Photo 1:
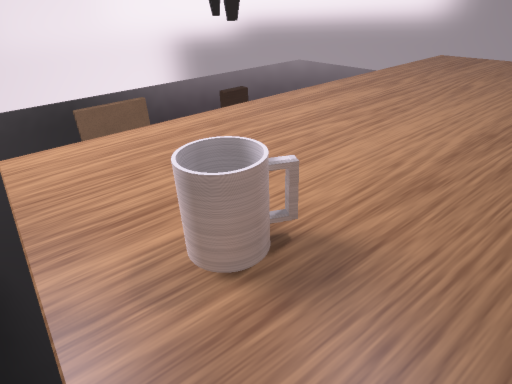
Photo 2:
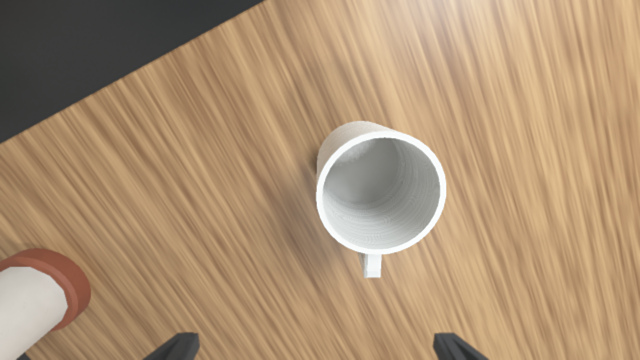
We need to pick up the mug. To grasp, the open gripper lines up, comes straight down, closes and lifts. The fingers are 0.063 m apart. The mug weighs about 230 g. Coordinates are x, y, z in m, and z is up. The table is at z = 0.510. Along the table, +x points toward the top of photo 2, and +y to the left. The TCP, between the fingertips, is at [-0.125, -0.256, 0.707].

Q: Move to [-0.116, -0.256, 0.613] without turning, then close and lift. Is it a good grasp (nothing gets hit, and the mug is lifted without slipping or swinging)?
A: No
